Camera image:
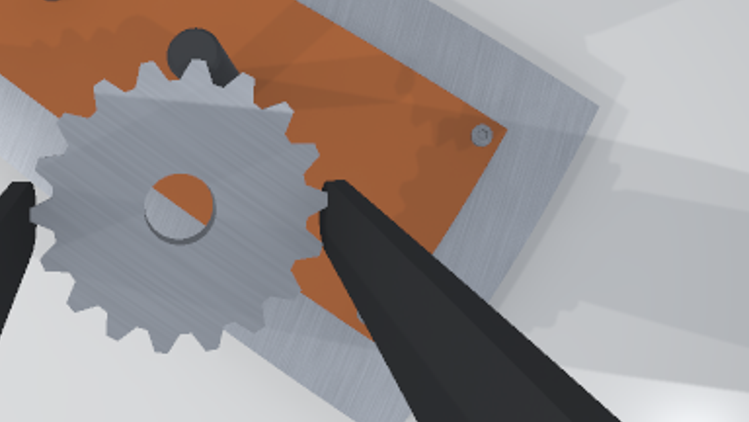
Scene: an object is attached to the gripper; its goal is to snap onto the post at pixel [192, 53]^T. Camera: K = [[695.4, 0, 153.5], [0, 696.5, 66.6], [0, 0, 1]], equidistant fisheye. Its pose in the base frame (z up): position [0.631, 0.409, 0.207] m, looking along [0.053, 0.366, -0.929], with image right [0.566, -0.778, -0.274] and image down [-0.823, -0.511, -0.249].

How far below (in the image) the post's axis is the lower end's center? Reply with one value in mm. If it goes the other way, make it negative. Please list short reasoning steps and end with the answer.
Lower end at (178, 205), post at (192, 53)
Gap along the axis ≈ 13.1 mm
Pushed straight on, it lands at (193, 209)
Its miss has a component of 156.0 px toward the bottom of the picture
Scale that way ≈ 4.58 px/mm
Offset = 156.0 / 4.58 = 34.1 mm
Final answer: +34.1
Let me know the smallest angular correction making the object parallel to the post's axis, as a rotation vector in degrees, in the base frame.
[-18, -2, 0]
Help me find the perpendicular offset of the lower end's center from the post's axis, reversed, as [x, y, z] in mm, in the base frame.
[27.7, 19.9, 0.0]
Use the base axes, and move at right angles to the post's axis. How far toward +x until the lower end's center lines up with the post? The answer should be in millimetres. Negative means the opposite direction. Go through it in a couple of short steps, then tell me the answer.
Move to the right ≈ 0.2 mm, along [0.59, -0.81, 0.00]
Move toward the bottom of the picture ≈ -34.1 mm, along [-0.81, -0.59, 0.00]
x: 0.2 × 0.59 + -34.1 × -0.81 = 27.7 mm
Final answer: +27.7
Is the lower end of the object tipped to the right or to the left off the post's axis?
left
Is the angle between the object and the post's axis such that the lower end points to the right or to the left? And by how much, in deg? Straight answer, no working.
16° left
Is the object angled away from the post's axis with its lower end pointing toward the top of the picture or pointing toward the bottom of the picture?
up
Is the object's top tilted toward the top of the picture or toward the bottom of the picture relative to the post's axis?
down
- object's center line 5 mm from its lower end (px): (179, 208)
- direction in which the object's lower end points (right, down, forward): [0.00, 0.10, 0.99]
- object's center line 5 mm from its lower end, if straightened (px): (172, 203)
